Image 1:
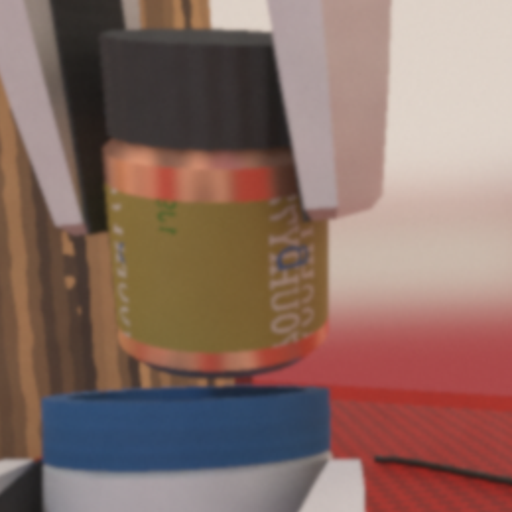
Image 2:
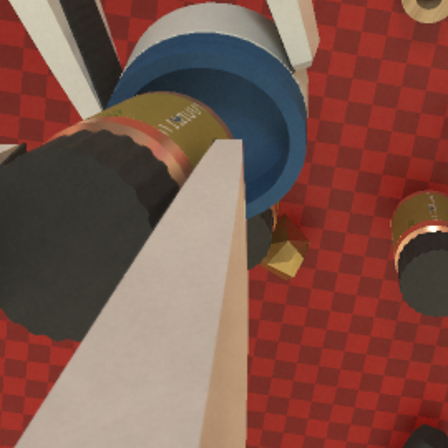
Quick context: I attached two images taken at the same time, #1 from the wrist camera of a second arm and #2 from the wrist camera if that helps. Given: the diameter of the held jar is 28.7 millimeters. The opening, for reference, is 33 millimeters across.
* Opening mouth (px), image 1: (190, 392)
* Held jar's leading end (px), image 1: (226, 344)
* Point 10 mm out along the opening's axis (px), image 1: (189, 322)
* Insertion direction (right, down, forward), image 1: [0.02, 1.00, 0.00]
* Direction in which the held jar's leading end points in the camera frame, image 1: [-0.04, 0.93, 0.36]
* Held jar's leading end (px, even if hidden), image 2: (169, 165)
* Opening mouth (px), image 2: (204, 142)
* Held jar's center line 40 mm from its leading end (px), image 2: (67, 242)
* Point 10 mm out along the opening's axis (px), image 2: (197, 172)
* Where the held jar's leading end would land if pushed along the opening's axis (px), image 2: (175, 144)
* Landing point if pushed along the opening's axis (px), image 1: (227, 392)

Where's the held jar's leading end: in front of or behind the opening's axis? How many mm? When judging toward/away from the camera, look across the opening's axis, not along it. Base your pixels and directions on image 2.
Behind, 2.0 mm

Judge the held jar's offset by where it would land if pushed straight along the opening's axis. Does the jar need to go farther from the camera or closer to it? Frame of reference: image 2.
Closer to the camera, by 2.0 mm.

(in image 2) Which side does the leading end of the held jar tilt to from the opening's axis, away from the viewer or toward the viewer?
Away

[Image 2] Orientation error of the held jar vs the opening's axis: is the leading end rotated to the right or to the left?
Right

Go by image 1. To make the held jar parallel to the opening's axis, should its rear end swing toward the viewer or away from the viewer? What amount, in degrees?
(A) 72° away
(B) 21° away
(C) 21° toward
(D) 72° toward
B

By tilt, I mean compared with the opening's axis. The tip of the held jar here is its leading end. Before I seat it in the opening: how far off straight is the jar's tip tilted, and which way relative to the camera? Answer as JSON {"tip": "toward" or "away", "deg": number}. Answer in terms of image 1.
{"tip": "away", "deg": 21}

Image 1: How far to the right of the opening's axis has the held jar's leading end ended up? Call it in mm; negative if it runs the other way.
5.0

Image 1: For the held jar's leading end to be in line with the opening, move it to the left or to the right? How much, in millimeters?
Left, 5.0 mm
